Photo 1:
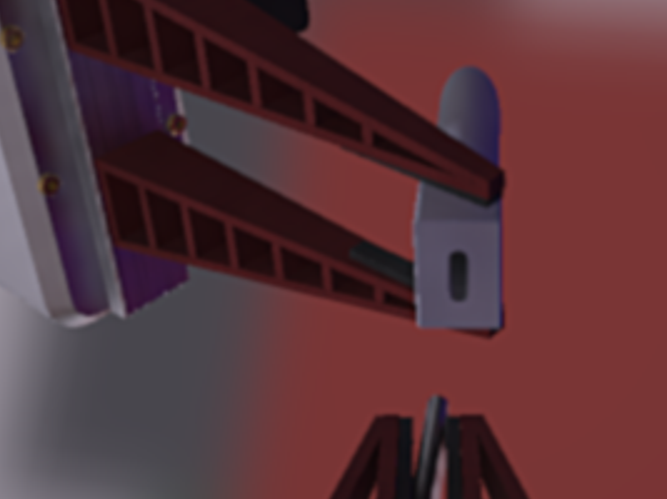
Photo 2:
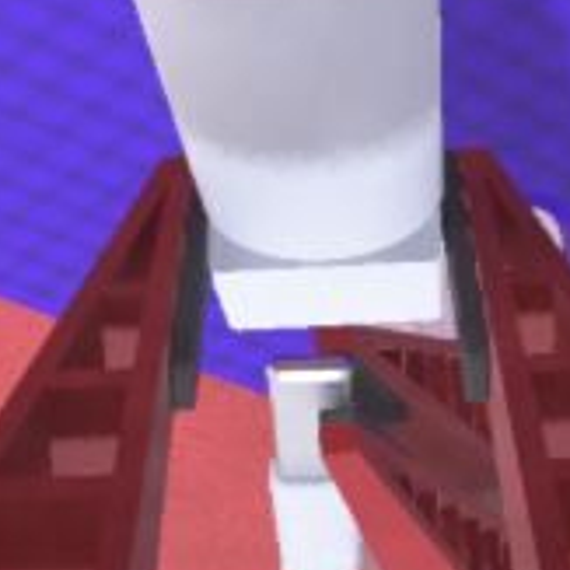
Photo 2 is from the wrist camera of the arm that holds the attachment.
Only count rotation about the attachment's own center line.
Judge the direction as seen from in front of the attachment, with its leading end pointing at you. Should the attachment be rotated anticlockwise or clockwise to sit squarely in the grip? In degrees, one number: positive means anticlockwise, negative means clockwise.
0
